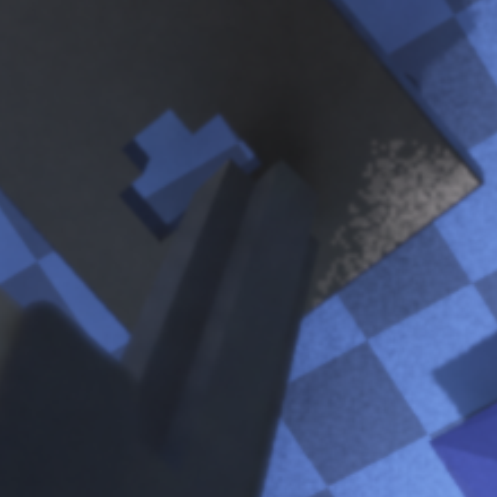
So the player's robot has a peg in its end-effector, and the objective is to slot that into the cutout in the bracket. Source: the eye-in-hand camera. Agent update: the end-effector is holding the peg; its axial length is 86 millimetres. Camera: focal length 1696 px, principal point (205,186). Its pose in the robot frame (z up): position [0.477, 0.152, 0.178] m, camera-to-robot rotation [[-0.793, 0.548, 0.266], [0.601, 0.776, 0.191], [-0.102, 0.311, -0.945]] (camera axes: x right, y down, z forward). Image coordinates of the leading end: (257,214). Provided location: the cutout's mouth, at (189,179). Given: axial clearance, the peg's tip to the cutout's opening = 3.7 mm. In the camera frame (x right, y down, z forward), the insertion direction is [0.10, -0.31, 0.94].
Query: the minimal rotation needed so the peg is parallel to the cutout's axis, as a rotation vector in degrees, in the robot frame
[0, -4, 0]
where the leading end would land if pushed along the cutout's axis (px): (260,202)
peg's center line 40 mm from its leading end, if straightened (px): (215,404)

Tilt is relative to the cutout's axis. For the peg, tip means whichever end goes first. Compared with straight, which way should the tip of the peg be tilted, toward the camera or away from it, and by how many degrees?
Away from the camera, 3°
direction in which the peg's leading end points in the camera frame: [0.15, -0.35, 0.93]

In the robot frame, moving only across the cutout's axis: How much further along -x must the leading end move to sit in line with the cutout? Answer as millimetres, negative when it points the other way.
-4.1

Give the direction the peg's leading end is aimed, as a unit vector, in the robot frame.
[-0.06, 0.00, -1.00]

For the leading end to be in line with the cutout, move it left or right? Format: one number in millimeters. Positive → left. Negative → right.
7.0

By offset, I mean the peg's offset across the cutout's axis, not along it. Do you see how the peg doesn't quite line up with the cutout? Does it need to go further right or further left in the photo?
It needs to go further left.
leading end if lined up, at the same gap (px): (184,191)

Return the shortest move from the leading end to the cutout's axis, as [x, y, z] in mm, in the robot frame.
[4.1, -5.6, 0.0]

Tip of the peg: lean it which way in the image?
Left

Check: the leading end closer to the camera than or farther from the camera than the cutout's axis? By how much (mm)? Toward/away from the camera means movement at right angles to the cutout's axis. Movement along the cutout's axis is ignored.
farther, 0.2 mm
